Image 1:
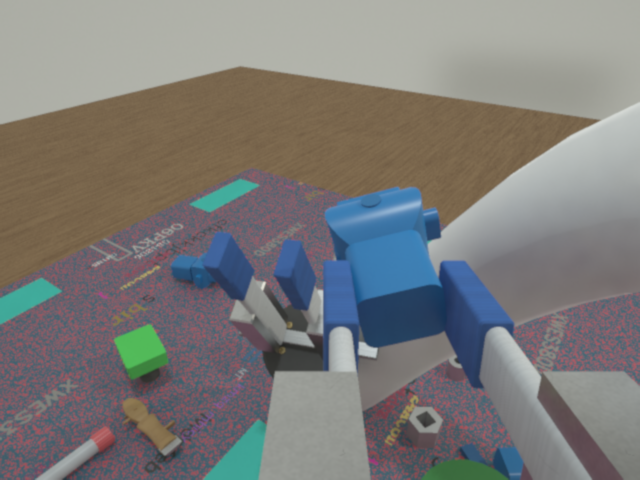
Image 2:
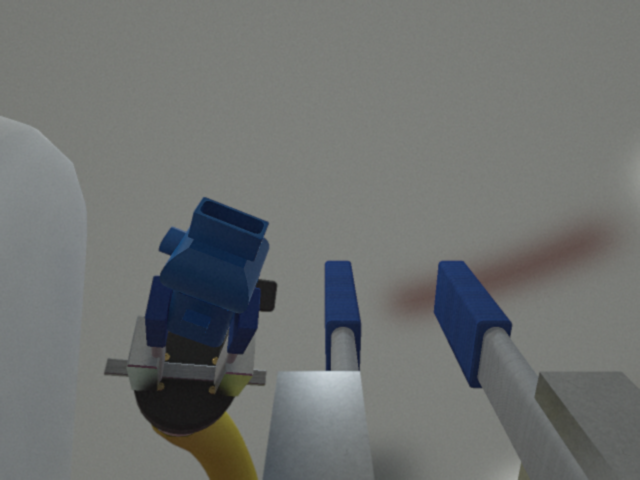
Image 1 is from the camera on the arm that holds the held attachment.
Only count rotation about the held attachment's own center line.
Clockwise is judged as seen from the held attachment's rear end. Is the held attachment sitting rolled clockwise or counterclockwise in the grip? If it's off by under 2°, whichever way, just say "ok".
Counterclockwise

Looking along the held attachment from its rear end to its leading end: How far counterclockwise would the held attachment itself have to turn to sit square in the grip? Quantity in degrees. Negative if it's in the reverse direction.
-14

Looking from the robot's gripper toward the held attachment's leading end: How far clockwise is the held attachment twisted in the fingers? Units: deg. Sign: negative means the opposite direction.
-14

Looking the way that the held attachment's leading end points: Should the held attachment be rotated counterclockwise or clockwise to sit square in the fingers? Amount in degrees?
Clockwise, 14°
